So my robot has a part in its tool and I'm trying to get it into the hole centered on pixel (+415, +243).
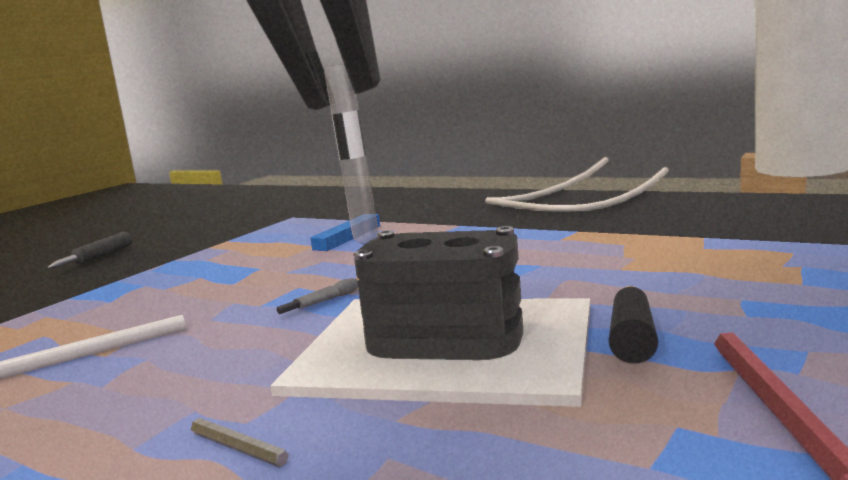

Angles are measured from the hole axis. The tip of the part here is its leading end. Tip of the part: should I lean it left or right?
Left.
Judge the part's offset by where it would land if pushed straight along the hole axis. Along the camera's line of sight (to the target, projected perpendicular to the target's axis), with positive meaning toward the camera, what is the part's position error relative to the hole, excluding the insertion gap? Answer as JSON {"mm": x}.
{"mm": 3.9}
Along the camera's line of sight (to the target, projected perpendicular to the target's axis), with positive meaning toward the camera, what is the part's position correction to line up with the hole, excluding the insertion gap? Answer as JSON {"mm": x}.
{"mm": -3.9}
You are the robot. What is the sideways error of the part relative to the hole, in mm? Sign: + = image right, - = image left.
-17.4 mm
